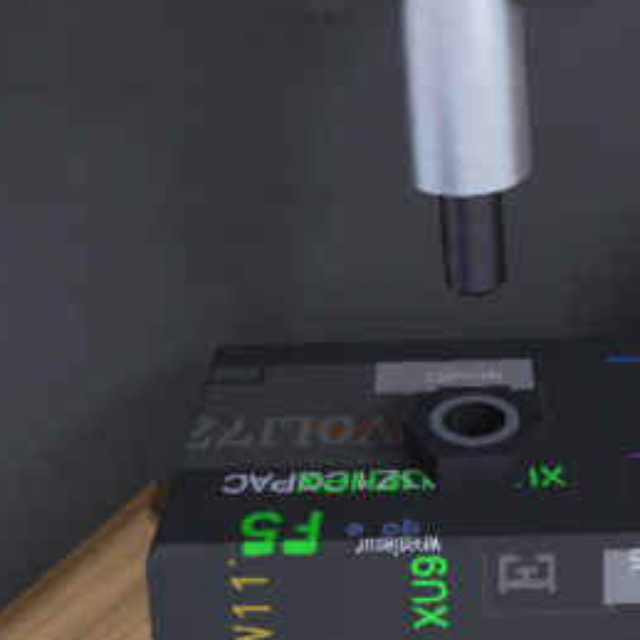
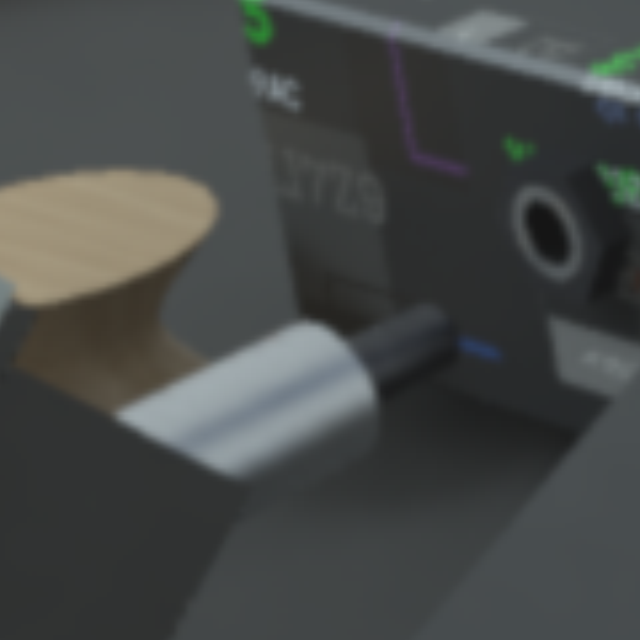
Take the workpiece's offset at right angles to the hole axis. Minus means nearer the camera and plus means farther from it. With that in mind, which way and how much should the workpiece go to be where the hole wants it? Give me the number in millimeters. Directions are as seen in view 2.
-2.3 mm

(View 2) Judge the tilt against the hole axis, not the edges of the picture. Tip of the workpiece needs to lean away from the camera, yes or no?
No

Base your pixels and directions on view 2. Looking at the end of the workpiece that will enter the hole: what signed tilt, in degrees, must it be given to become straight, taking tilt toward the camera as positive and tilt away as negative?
2°

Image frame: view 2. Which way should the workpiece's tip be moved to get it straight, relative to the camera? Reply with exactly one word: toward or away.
toward

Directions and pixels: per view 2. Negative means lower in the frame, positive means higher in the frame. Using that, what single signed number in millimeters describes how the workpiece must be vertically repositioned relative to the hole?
+3.4 mm

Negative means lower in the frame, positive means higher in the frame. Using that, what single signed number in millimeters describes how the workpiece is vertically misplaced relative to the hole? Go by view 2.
-3.4 mm
